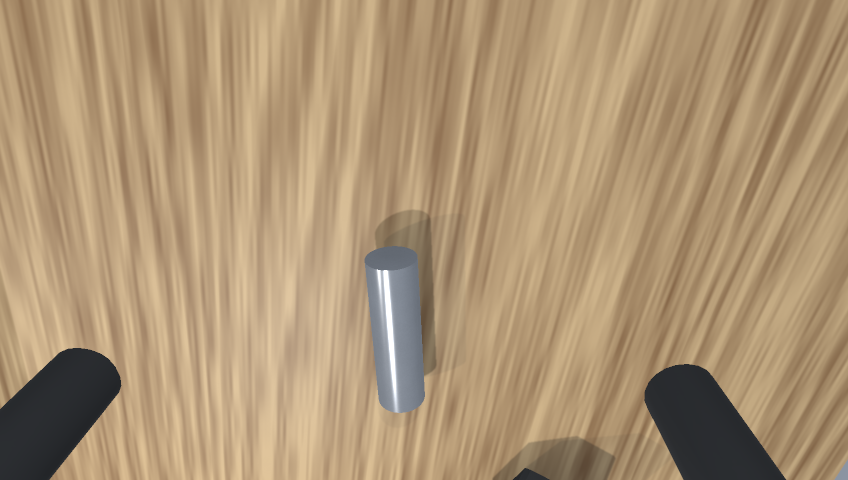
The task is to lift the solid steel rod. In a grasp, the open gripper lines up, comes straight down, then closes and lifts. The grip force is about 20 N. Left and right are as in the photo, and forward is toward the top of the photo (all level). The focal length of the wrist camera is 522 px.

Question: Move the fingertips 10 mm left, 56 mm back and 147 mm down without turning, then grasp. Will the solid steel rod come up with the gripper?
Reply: Yes.

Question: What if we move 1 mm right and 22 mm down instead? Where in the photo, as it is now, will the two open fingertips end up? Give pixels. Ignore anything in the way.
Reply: [174, 313] and [613, 324]

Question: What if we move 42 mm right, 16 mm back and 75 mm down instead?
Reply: [372, 269] and [682, 276]
